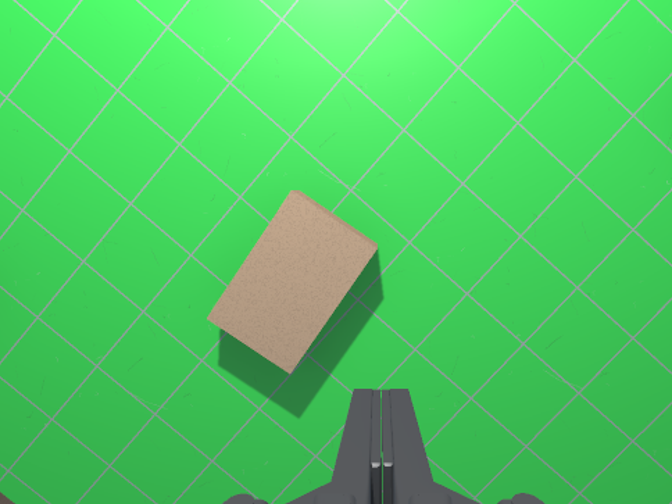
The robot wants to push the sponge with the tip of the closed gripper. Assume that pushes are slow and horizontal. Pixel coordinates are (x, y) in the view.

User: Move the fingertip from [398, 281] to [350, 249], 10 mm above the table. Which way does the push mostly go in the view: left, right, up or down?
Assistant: left

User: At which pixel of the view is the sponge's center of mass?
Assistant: [294, 280]

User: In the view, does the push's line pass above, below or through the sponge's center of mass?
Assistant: Above it

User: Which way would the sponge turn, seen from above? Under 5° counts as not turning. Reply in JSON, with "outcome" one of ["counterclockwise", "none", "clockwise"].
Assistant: {"outcome": "counterclockwise"}
